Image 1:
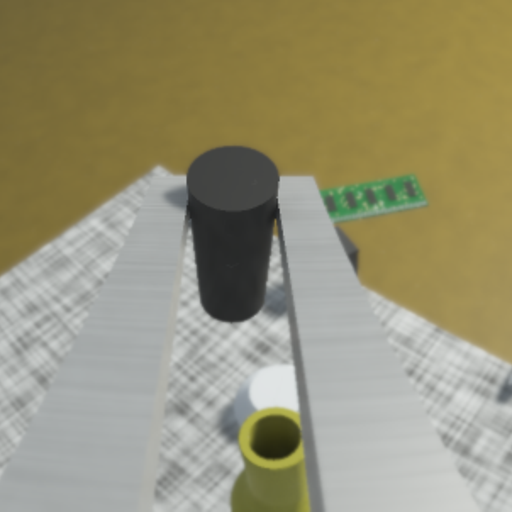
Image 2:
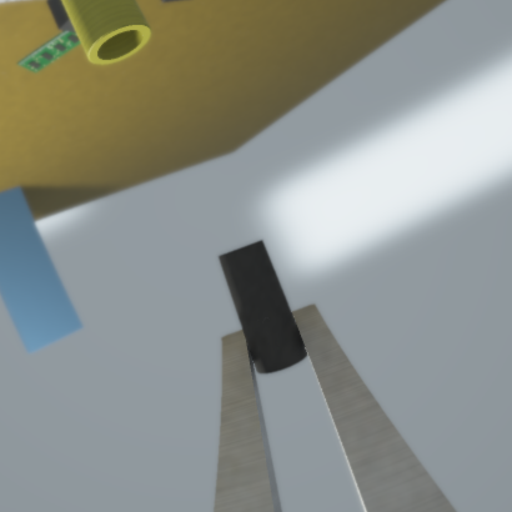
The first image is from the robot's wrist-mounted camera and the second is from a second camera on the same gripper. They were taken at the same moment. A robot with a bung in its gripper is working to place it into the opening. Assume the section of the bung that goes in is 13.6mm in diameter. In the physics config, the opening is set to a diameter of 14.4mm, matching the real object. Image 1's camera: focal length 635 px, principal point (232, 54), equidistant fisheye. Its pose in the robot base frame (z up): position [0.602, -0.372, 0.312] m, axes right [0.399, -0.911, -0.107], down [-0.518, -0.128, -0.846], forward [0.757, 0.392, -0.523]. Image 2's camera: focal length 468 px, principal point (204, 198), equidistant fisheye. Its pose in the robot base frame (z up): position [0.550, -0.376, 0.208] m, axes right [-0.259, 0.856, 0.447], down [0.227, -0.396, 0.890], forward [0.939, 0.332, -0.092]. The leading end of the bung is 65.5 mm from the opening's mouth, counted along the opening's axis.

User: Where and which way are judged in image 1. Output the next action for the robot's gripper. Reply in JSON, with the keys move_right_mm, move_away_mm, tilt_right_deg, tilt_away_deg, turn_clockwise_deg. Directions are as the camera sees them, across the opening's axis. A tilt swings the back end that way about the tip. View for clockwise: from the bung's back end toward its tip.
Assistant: {"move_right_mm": 4.1, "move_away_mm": -2.1, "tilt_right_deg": -6, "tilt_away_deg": 3, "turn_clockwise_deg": 0}
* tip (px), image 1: (232, 296)
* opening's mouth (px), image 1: (274, 437)
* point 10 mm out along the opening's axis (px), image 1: (272, 422)
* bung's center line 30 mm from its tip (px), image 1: (232, 189)
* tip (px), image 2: (240, 247)
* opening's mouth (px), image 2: (120, 45)
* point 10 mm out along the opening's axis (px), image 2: (134, 73)
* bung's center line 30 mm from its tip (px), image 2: (278, 352)
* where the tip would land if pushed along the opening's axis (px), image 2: (135, 40)
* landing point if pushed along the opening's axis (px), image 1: (258, 432)
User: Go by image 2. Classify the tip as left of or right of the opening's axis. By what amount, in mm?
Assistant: right, 4 mm
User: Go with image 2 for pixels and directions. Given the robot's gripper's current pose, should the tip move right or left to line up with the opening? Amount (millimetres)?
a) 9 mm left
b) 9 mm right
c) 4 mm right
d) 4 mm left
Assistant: d
